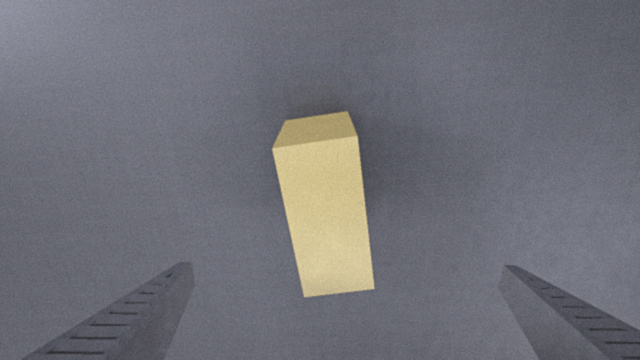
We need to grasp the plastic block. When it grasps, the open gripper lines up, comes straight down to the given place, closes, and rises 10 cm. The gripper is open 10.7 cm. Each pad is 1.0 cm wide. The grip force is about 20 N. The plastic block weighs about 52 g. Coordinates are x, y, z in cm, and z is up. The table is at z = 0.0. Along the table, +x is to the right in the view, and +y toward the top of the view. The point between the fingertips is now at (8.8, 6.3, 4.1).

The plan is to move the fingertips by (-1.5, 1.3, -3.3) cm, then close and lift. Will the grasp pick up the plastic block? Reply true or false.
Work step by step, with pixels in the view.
Open fingertips: (180, 198) and (432, 200)
Their height above the table: 0.8 cm
Way in: clear.
The fingers overlap it by 3.1 cm from their tips.
Width at the pads: 2.5 cm
Once gripped, the pads press on it head-on.
Weight: about 52 g
Center of mass: (326, 199), 0.6 cm horizontally from the middle of where it's gripped
The pads can hold that.
Answer: true
